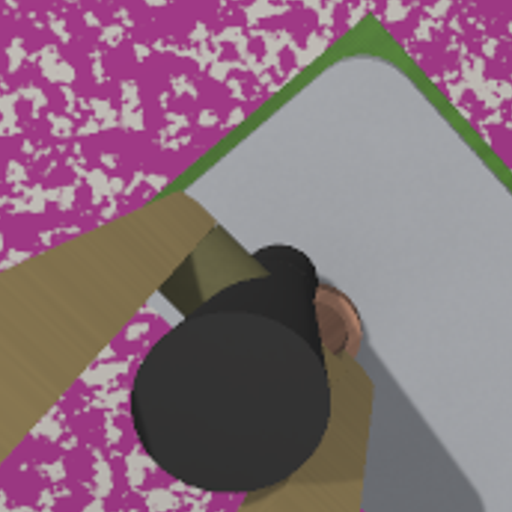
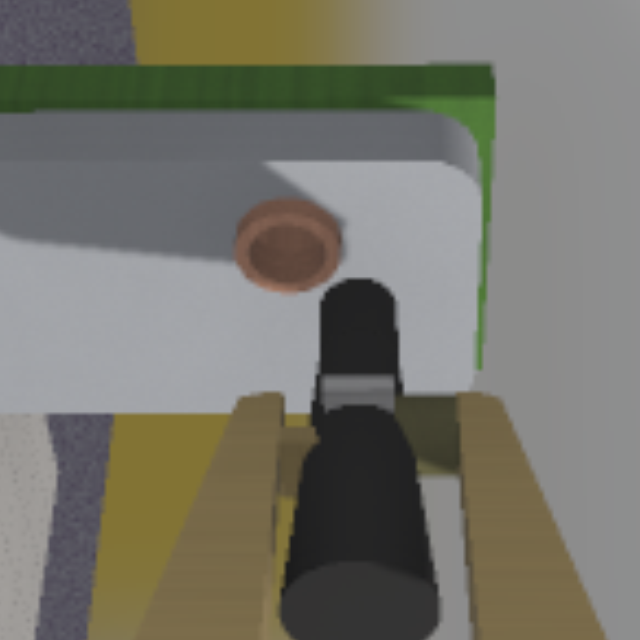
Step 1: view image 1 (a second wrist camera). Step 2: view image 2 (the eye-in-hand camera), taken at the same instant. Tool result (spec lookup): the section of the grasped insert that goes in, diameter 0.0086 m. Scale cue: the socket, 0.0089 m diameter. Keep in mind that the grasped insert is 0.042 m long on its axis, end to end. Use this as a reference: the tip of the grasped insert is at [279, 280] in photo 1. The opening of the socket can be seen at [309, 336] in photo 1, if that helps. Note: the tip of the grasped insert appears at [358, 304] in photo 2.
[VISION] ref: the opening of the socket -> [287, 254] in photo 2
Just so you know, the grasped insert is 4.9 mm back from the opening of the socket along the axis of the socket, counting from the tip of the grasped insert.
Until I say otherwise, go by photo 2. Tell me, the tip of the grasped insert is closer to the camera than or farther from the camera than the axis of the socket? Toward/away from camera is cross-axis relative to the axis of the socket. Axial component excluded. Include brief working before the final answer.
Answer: Photo 2: tip at [358, 304], socket at [287, 254]
Photo 1: tip at [279, 280], socket at [309, 336]
Let g be the gap along the axis, d the offset away from photo 2's camera, and s the offset to the right in photo 2
s ≈ 8.2 mm
In photo 2 it looks 5.3 mm out along the axis: 0.66 g + 0.75 d - 0.02 s = 5.3
In photo 1 it looks -5.7 mm out along the axis: 0.29 g - 0.75 d - 0.6 s = -5.7
Solving: g = 4.9 mm, d = 2.9 mm
So: Farther
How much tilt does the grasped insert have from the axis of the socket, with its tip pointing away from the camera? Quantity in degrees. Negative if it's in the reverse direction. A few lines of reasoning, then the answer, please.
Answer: If it were straight, the grasped insert would be seen about 43° from end-on
It's seen about 43° from end-on
Its rear end leans 43 - 43 = 0°
So: 0
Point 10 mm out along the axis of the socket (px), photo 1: [304, 361]
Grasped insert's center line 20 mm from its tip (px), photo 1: [261, 328]
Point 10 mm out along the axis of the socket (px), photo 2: [284, 314]
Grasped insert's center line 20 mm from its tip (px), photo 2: [359, 436]
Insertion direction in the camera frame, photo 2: [0.01, -0.62, 0.78]
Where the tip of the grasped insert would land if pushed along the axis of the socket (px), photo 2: [358, 275]
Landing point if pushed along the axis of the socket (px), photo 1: [282, 270]
